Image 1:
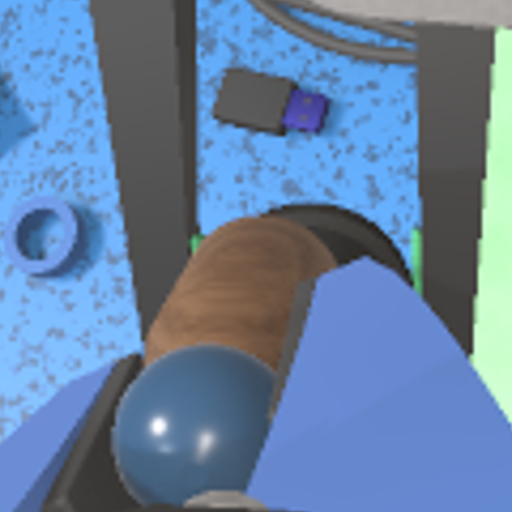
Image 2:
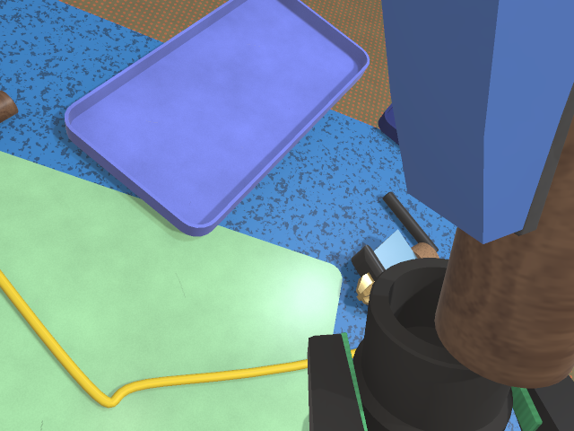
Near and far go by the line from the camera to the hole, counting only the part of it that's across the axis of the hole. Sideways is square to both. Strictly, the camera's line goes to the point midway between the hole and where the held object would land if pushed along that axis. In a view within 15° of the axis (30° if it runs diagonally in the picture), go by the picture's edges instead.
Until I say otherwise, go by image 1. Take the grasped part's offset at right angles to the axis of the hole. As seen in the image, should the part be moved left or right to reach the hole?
Right
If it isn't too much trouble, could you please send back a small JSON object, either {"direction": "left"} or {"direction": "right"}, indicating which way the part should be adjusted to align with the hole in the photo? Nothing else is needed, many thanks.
{"direction": "right"}
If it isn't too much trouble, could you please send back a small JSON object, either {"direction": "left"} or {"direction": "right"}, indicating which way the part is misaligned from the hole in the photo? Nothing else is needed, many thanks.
{"direction": "left"}
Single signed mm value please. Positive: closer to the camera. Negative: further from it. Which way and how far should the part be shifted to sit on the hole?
-7.7
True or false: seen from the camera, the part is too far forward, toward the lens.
True
